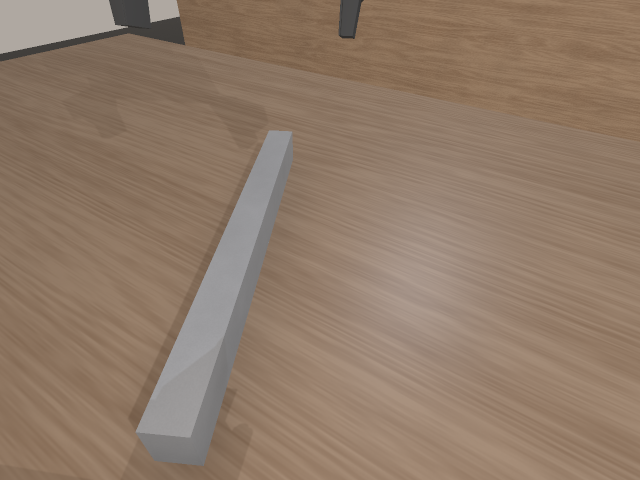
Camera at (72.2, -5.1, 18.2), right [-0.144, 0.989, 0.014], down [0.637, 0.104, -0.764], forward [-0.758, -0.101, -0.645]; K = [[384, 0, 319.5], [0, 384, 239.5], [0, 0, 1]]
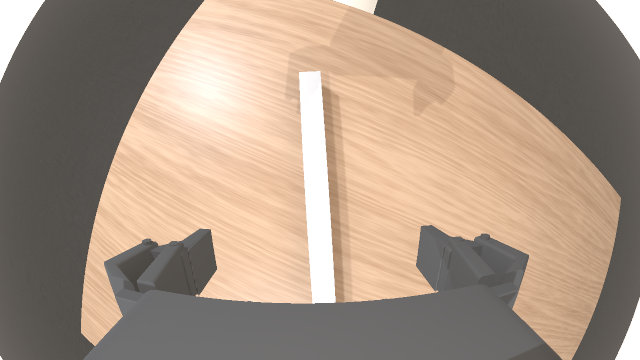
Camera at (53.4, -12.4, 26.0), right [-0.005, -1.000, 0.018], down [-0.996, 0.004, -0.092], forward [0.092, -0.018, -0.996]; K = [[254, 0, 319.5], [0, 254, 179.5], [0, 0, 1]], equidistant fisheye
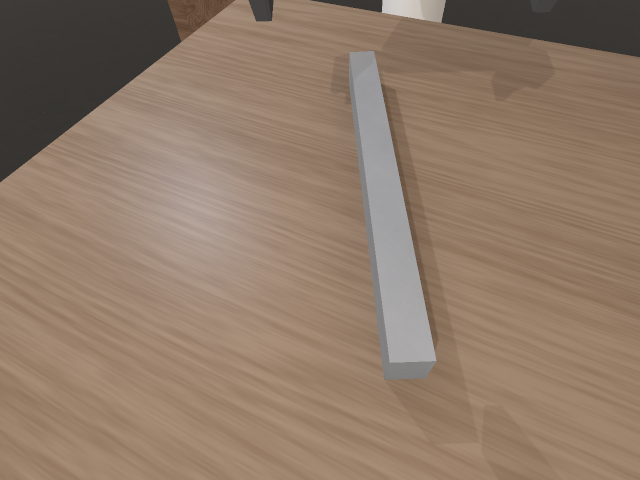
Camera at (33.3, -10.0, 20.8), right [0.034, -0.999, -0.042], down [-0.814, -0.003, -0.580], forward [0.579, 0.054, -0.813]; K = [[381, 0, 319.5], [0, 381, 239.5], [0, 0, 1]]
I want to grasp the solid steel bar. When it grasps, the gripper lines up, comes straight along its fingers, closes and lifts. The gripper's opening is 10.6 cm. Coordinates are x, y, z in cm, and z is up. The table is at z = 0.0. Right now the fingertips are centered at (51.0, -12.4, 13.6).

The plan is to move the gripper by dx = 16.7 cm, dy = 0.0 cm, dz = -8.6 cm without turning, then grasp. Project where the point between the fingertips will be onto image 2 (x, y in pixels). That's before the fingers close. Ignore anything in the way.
(315, 51)

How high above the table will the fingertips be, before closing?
4.9 cm

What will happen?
The fingers miss it, and close on air.
